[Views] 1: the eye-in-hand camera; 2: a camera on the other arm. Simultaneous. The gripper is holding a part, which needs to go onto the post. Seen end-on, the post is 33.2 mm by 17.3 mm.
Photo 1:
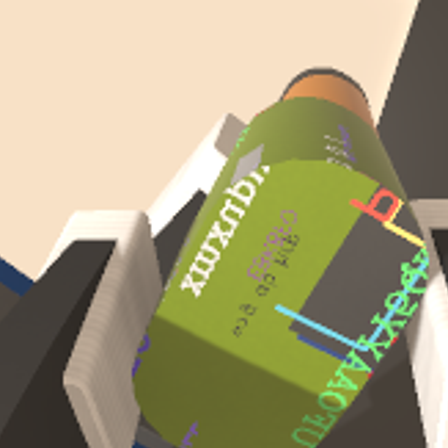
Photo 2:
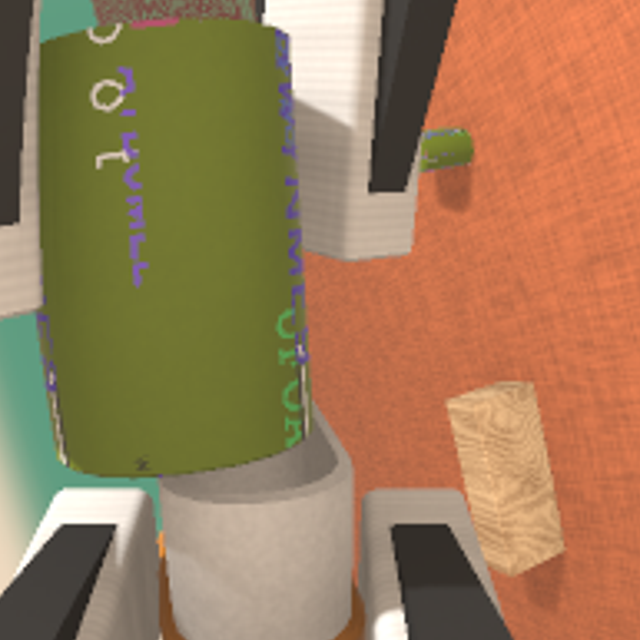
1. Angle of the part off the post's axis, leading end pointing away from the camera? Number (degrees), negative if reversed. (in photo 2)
-4
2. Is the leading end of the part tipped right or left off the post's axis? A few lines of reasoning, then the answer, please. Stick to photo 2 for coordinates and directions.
Leading end at (183, 413)
30 mm back along its center line: (156, 112)
If it were straight, that would be at (168, 109)
The difference has a component of 12.9 px left
At about 10.56 px/mm, that's 12.9 / 10.56 = 1.2 mm
Its rear end leans asin(1.2 / 30) = 2° that way, so its leading end points right
Final answer: Right
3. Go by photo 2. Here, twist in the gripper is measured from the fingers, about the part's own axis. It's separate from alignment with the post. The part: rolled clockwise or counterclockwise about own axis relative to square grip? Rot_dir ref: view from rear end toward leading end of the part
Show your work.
Across its leading end, its midline runs from (69, 427) to (298, 400)
Square in the fingers, that would run from (79, 442) to (273, 389)
So it's rolled about 32° clockwise
Final answer: Clockwise
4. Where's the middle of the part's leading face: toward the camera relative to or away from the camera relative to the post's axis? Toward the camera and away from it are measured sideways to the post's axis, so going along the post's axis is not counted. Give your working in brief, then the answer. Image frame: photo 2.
Photo 2: leading end at (183, 413), post at (244, 433)
Photo 1: leading end at (282, 219), post at (305, 246)
Let g be the gap along the axis, d the offset away from photo 2's camera, and s the offset to the right in photo 2
s ≈ -5.9 mm
In photo 2 it looks 2.4 mm out along the axis: 0.94 g + 0.34 d + 0.01 s = 2.4
In photo 1 it looks -4.1 mm out along the axis: 0.46 g - 0.76 d + 0.46 s = -4.1
Solving: g = 1.6 mm, d = 2.8 mm
Final answer: Away
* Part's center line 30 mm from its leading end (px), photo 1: (273, 316)
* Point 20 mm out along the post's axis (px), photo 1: (306, 316)
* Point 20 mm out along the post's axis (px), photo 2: (236, 229)
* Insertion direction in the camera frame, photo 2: [0.00, 0.92, 0.39]
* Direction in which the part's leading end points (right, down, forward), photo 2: [0.06, 0.94, 0.33]
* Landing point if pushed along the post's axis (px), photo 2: (184, 428)
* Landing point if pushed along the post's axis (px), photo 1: (282, 215)
